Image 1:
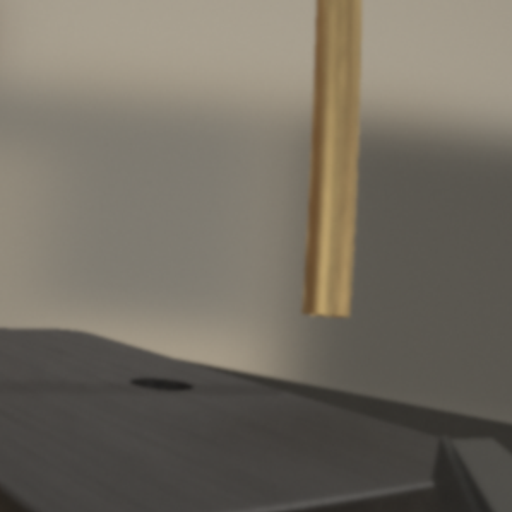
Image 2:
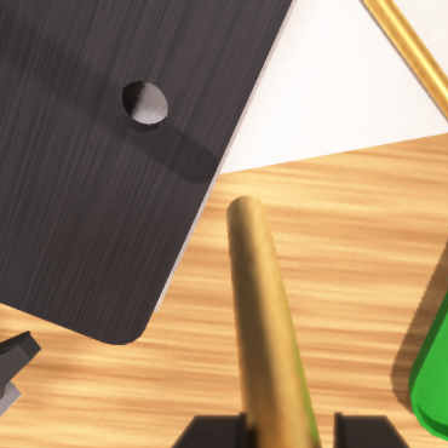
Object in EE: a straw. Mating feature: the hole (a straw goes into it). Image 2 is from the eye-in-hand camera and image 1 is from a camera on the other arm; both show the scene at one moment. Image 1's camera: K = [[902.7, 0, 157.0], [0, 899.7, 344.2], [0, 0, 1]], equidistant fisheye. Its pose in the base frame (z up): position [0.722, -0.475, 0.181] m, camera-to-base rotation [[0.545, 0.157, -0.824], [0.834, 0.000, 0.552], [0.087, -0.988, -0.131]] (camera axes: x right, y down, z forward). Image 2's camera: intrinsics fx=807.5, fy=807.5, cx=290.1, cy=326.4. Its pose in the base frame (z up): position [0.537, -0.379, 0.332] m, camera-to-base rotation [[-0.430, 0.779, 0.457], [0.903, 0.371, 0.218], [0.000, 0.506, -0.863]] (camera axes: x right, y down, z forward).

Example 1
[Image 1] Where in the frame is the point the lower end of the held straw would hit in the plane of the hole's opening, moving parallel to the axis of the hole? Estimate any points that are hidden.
(317, 388)
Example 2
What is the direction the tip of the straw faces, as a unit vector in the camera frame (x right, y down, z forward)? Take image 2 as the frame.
[-0.10, -0.43, 0.90]
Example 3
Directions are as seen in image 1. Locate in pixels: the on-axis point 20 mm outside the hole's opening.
(171, 269)
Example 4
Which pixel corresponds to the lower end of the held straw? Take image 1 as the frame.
(325, 315)
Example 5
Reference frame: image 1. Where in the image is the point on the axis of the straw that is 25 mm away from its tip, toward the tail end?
(333, 182)
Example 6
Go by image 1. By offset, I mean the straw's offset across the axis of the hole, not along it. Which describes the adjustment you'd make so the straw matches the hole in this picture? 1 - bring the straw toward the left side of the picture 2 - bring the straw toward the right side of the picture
1
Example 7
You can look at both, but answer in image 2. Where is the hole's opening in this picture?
(142, 107)
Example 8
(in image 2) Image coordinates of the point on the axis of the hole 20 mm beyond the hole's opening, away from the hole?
(126, 134)
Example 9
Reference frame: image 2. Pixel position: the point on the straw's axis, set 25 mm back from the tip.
(253, 256)
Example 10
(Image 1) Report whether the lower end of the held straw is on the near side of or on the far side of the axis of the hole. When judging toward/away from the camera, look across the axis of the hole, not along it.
Far side
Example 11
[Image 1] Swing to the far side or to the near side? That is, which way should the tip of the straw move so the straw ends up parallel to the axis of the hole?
Far side
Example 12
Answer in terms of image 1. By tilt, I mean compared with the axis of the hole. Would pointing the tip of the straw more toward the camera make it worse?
Yes
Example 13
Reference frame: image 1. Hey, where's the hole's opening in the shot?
(161, 384)
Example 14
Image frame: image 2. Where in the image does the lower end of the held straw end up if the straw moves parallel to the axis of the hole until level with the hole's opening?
(249, 192)
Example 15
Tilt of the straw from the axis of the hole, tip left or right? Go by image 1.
Right
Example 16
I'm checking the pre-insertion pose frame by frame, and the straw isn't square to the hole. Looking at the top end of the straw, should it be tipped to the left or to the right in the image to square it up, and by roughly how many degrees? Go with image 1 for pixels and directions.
To the right, about 2°
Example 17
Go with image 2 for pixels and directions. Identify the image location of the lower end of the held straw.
(246, 215)
